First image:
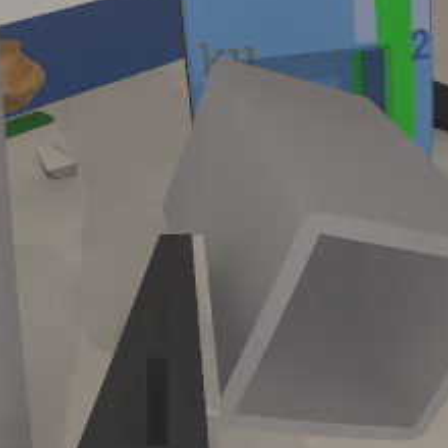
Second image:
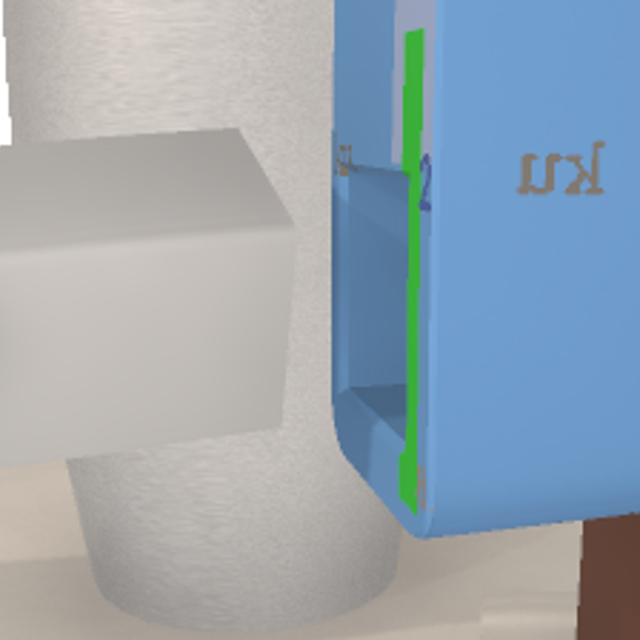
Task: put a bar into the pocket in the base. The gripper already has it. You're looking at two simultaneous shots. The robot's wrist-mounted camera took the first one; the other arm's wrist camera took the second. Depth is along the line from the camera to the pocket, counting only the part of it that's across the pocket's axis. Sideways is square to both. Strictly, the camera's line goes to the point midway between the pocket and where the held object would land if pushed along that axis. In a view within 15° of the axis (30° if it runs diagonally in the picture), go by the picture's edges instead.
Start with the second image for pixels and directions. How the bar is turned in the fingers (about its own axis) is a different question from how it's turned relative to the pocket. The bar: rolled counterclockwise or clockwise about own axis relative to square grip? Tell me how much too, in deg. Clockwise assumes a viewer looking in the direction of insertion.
18 degrees clockwise
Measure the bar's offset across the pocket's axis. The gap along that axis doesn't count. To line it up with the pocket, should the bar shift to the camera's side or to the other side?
the camera's side
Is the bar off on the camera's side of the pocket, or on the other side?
the other side
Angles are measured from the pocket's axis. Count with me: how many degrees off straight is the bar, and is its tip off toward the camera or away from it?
6 degrees, away from the camera.
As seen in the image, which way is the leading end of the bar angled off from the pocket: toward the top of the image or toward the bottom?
top
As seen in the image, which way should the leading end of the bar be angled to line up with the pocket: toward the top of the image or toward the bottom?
bottom
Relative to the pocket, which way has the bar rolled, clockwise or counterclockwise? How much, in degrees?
24 degrees clockwise
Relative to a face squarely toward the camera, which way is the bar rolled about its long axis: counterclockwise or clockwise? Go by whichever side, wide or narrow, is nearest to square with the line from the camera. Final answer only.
Clockwise
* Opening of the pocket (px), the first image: (310, 136)
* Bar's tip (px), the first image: (269, 158)
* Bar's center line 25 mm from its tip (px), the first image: (311, 232)
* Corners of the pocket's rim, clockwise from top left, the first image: (223, 68), (385, 50), (387, 197), (236, 217)
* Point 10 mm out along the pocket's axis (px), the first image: (320, 157)
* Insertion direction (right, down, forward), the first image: [0.00, -0.25, 0.97]
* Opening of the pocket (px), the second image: (368, 298)
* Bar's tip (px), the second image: (255, 274)
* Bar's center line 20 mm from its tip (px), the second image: (103, 290)
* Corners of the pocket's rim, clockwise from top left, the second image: (340, 170), (406, 182), (403, 449), (340, 388)
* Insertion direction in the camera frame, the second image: [0.93, -0.06, 0.36]
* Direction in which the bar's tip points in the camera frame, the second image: [0.89, -0.13, 0.44]
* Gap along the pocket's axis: 13 mm
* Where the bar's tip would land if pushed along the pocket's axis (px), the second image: (350, 270)
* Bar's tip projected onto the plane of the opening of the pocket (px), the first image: (259, 131)
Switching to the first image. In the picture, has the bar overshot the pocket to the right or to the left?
It has overshot to the left.
